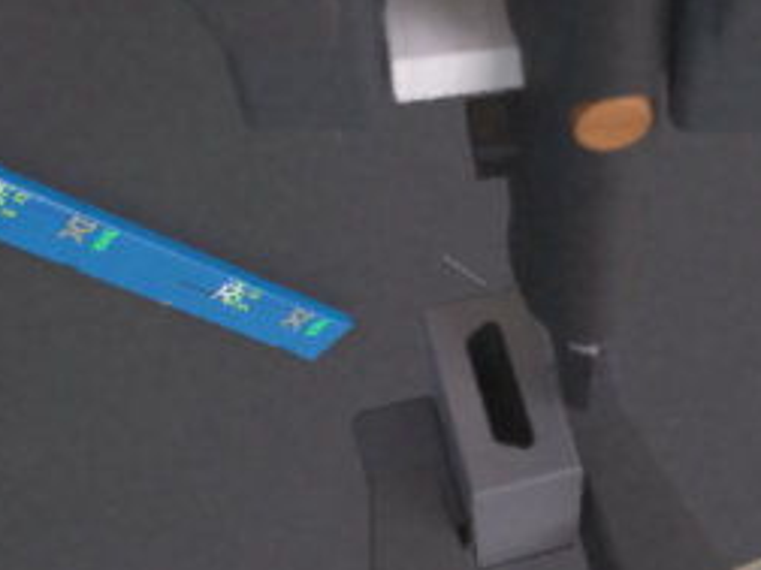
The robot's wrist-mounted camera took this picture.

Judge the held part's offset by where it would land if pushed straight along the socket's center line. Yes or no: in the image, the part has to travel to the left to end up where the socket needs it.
Yes

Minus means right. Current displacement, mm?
-6.7 mm

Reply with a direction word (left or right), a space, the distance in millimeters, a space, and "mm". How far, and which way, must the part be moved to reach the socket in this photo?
left 6.7 mm

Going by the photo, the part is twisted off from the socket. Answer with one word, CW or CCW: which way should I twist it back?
CCW

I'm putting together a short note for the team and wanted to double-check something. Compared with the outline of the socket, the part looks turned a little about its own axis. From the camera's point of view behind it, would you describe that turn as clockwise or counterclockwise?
Clockwise

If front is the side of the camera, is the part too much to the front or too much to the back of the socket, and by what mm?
Too much to the back, 2.4 mm.

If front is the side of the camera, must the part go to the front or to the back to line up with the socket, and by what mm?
To the front, 2.4 mm.
